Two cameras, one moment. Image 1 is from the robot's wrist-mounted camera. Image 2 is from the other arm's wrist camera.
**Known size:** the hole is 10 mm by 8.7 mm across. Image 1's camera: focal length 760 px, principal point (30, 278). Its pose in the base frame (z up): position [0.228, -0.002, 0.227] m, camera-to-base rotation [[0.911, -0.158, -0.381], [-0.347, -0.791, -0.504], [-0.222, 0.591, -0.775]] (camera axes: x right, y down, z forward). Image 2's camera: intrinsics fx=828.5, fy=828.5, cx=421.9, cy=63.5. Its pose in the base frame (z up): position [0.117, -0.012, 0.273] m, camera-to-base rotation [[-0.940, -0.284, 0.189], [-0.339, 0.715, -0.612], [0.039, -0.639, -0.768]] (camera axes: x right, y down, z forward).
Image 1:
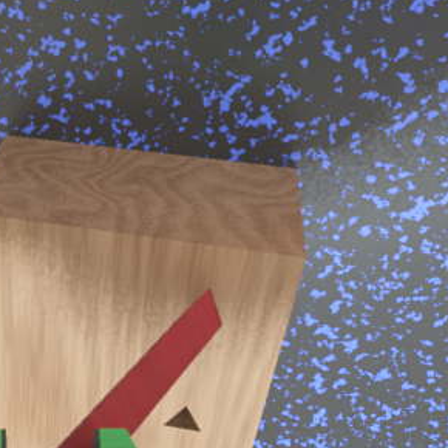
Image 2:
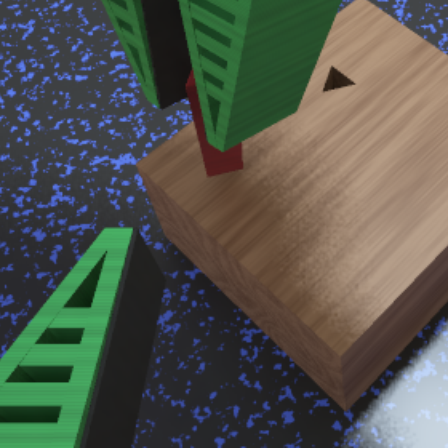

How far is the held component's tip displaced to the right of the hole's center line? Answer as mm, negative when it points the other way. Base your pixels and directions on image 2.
-33.1
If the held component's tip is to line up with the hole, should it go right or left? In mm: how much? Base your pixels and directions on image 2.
right, 33.1 mm
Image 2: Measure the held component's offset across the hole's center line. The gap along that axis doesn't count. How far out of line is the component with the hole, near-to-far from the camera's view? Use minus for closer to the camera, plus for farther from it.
-23.8 mm
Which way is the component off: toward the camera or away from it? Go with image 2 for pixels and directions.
Toward the camera, 23.8 mm.
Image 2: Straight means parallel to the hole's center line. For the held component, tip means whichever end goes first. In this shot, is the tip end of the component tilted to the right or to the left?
It's tilted to the left.
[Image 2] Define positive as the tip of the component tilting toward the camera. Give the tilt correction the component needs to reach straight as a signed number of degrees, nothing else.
22
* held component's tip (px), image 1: (206, 307)
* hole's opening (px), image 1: (183, 421)
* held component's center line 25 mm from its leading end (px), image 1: (160, 358)
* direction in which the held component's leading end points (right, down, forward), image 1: [0.54, -0.38, 0.75]
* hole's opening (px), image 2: (336, 80)
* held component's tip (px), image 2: (223, 163)
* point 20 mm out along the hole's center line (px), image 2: (333, 33)
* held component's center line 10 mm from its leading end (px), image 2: (222, 154)
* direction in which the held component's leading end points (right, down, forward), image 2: [-0.19, 0.33, 0.93]
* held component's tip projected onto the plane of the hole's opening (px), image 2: (225, 170)
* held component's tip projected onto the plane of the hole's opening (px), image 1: (206, 298)
